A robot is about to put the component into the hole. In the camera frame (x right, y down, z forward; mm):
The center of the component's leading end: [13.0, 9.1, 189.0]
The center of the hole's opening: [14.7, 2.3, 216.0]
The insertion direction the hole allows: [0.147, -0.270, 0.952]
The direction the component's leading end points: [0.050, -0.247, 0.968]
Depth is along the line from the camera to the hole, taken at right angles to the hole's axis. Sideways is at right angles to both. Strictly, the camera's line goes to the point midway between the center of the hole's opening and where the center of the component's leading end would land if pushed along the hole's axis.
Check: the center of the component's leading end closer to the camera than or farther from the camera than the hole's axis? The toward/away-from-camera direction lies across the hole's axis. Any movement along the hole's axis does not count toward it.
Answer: closer

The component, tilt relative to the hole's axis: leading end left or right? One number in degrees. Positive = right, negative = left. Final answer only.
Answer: -5.1

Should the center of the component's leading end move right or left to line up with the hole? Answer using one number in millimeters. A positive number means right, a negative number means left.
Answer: -2.1

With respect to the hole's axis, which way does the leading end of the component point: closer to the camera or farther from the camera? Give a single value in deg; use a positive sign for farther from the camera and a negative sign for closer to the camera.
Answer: 2.8
